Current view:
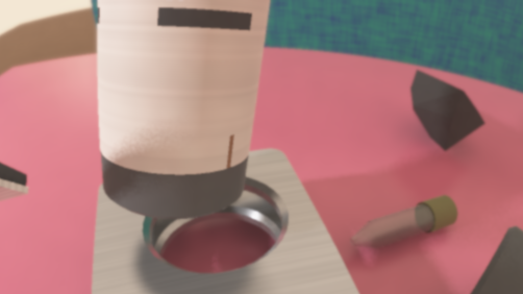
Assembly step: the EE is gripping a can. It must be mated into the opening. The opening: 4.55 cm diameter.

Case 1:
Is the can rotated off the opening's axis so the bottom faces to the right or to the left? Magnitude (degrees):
12 degrees left
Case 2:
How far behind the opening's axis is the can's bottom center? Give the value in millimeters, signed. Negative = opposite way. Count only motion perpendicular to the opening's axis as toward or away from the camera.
2
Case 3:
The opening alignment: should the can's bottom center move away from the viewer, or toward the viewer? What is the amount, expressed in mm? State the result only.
2 mm toward
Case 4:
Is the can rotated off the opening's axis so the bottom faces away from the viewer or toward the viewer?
Toward
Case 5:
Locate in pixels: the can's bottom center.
[173, 185]
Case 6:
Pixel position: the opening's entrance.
[214, 217]
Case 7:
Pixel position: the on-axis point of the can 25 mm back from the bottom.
[176, 109]
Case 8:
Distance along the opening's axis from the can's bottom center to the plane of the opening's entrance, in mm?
14 mm
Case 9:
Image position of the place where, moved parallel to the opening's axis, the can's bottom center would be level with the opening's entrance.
[180, 218]
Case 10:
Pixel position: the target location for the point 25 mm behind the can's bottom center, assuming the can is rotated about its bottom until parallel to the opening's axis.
[159, 115]
